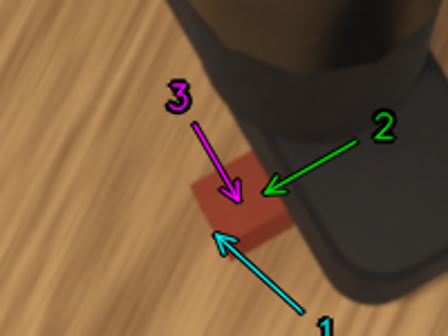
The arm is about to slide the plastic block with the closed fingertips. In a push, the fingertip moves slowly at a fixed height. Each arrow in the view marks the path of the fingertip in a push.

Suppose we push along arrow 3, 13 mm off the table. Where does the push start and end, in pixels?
From (194, 124) to (238, 200)

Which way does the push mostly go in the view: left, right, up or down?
down

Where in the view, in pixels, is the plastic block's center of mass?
(243, 207)

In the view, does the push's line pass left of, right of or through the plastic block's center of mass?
Through it

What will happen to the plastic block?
It slides along with almost no turn.
